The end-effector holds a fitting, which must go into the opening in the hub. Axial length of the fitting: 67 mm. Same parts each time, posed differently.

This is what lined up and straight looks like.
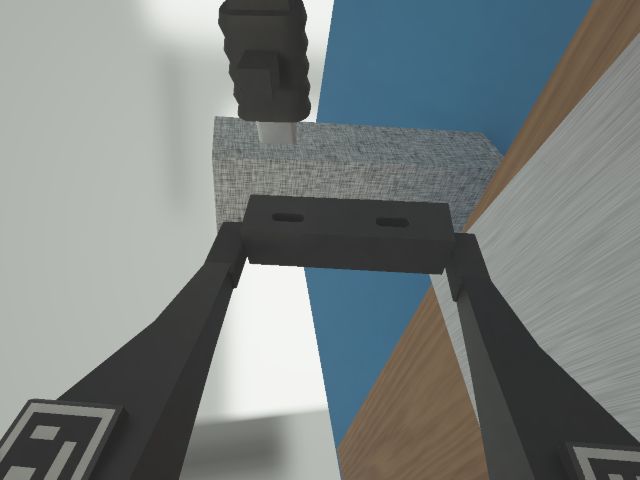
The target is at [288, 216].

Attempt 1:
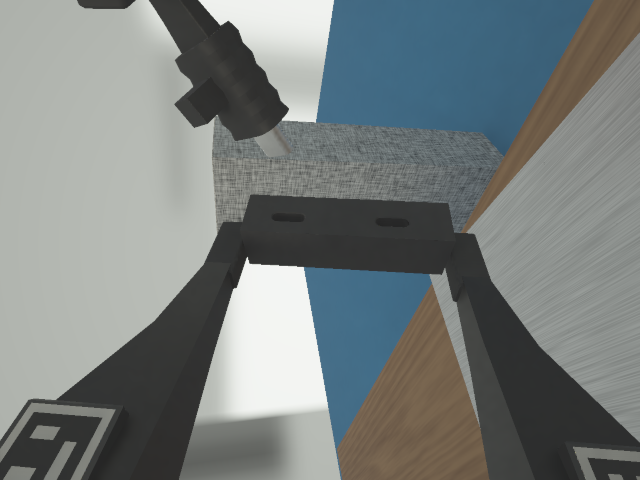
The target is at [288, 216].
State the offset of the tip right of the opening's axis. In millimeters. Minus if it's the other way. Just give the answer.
+0.1

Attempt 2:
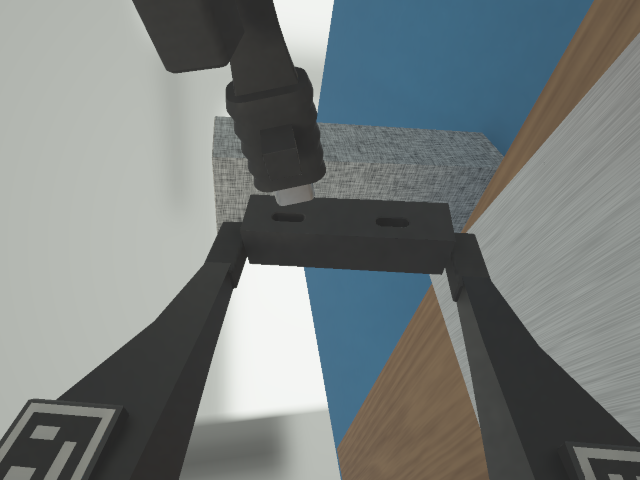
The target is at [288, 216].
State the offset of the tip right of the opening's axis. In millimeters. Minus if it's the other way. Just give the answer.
+2.5

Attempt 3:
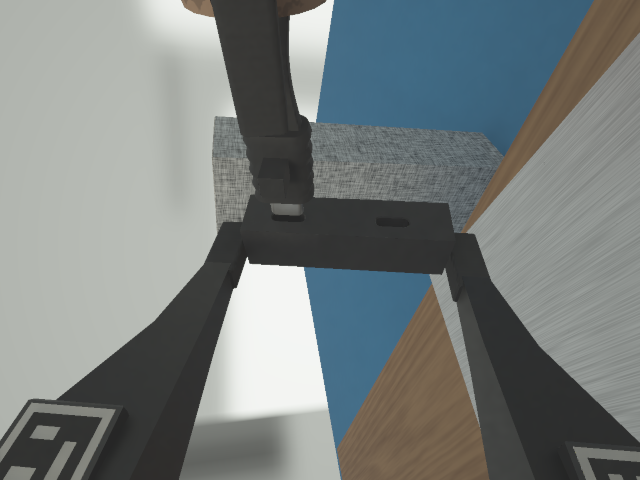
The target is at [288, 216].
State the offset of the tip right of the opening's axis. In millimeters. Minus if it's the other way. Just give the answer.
0.0
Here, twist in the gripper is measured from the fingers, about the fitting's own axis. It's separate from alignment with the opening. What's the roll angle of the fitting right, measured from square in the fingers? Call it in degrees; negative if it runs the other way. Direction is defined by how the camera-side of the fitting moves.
-10

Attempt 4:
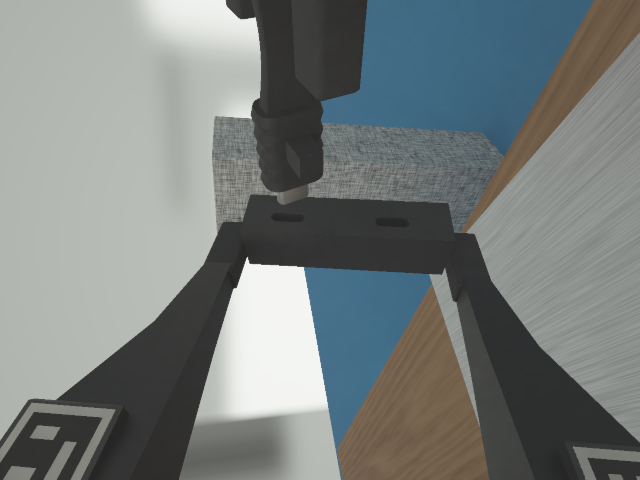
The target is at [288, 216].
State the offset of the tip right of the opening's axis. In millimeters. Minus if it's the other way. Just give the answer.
+2.1

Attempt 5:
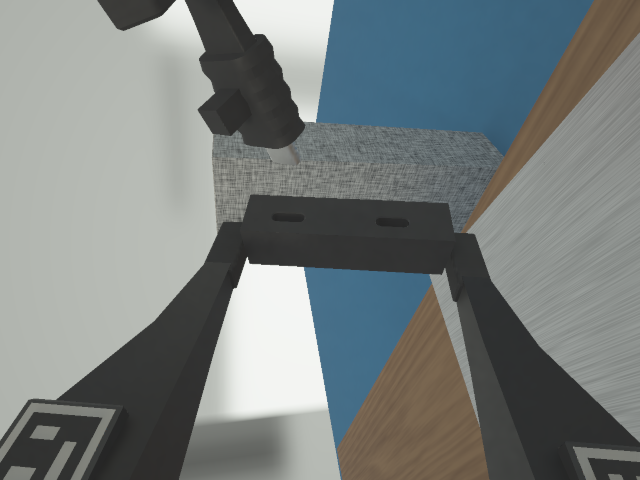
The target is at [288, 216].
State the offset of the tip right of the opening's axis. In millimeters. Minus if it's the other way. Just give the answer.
+1.4
